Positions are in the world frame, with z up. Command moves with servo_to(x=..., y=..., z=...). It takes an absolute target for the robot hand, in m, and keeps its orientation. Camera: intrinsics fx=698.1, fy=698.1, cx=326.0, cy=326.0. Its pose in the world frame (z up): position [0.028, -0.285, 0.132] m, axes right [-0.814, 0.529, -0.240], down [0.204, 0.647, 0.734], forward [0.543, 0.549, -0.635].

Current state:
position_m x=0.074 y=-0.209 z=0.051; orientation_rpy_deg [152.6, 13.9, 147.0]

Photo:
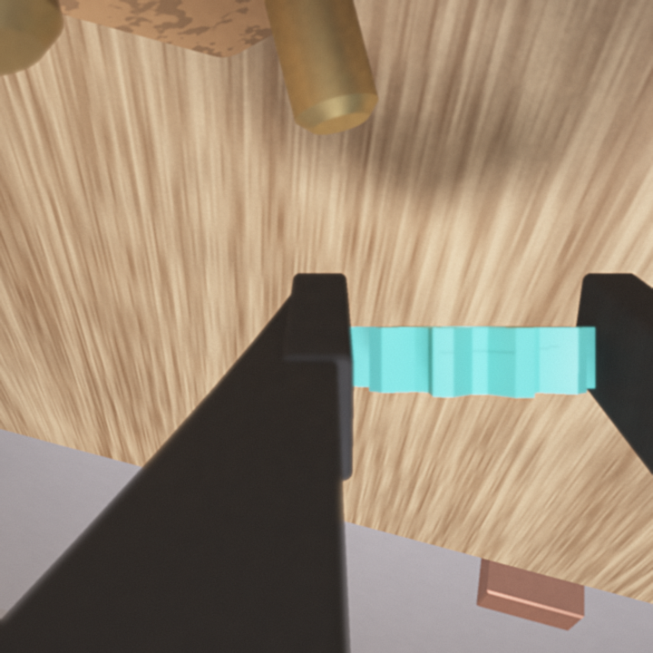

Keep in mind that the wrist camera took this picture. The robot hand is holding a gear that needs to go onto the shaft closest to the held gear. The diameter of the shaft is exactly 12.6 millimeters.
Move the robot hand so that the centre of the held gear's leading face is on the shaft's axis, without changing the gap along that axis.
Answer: servo_to(x=0.078, y=-0.220, z=0.064)
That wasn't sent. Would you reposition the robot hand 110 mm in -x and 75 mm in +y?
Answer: servo_to(x=-0.036, y=-0.134, z=0.051)
